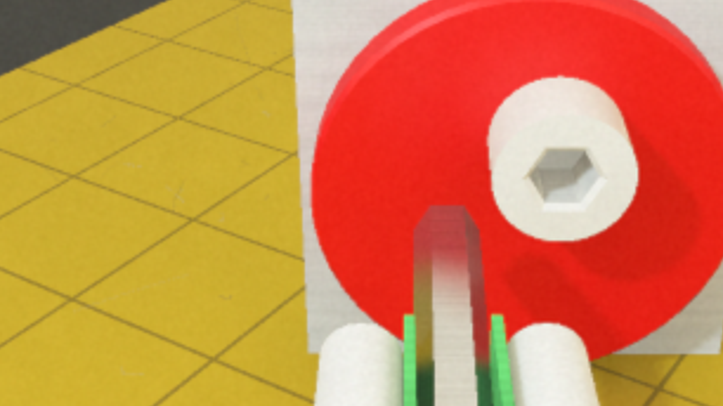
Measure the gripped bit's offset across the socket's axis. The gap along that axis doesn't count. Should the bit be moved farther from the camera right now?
No

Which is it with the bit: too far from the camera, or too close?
Too far from the camera, 4.3 mm.

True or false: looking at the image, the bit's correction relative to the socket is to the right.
True
